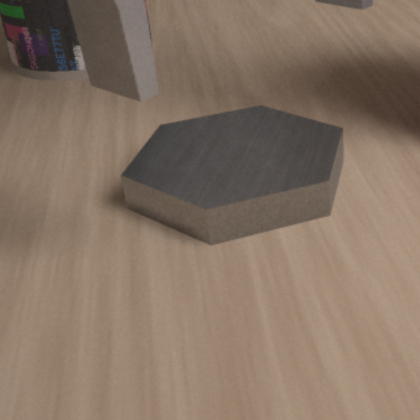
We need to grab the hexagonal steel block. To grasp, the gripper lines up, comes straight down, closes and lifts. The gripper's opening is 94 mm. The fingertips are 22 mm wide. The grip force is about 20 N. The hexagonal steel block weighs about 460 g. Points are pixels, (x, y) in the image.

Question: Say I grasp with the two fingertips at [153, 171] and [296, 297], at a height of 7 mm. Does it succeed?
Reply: No
